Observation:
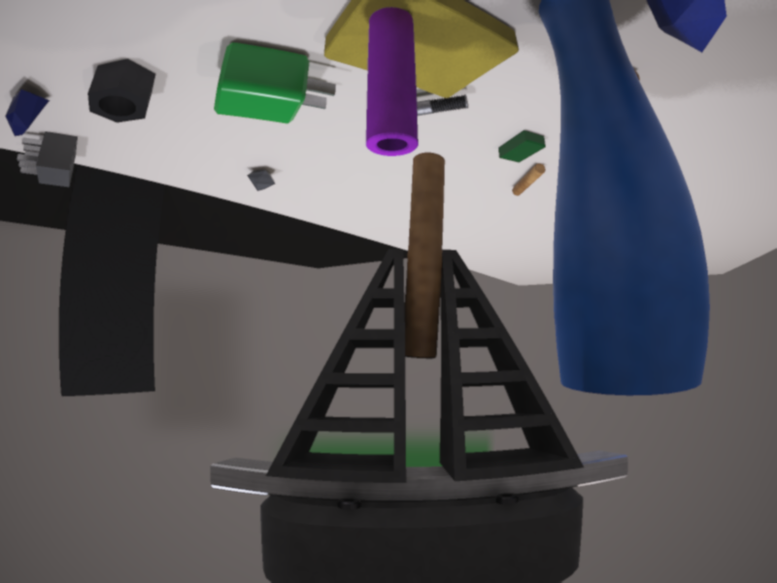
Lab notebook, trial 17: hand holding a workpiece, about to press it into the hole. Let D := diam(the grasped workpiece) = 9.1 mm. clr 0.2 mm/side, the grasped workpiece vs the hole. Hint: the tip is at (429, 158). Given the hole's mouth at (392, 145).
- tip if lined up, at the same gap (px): (392, 169)
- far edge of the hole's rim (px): (392, 152)
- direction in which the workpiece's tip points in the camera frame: [0.07, -0.99, 0.10]
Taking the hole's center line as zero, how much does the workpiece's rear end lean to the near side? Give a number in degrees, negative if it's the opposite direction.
+1
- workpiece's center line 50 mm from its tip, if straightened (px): (432, 339)
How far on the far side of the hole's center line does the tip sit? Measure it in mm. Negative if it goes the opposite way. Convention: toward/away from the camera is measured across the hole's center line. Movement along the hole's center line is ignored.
-7.7
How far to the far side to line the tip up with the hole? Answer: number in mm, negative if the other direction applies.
+7.7
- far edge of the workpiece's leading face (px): (428, 164)
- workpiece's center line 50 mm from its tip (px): (420, 339)
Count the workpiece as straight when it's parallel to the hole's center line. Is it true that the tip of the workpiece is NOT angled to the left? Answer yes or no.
yes
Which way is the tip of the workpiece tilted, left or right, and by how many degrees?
Right, 4 degrees
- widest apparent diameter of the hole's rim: 31 px
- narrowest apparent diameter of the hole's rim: 13 px
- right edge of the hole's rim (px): (407, 145)
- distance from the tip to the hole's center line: 13.2 mm
